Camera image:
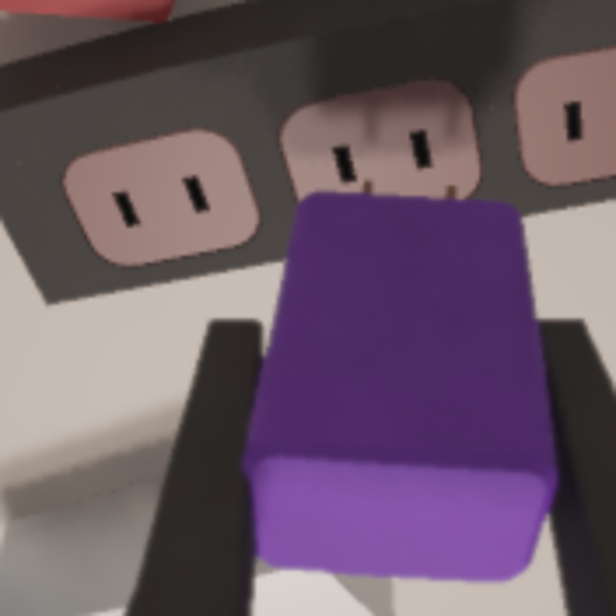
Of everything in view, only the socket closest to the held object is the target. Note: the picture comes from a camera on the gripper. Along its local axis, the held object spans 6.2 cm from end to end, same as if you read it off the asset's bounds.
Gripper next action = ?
Tilt the held object's rear end 5 degrees right and 4 degrees away from the camera, pivoting on its tip. Turn it 13 degrees counterclockwise, as seen from its rear end. Move the held object 3.2 mm left and 1.9 mm towards the camera. Then guide it straight in.
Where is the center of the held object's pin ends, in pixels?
(408, 198)
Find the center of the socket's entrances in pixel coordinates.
(382, 157)
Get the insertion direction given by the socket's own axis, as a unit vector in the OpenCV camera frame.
[-0.01, -0.64, 0.76]
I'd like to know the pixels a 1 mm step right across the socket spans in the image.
6.1
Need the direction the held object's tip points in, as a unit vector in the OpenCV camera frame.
[0.10, -0.60, 0.79]
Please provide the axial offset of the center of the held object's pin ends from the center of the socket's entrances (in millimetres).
9.7
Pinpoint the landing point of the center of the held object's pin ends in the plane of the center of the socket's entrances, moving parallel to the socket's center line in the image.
(403, 164)
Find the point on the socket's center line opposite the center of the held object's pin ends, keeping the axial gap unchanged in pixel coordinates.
(386, 191)
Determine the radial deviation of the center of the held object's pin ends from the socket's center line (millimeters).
3.7
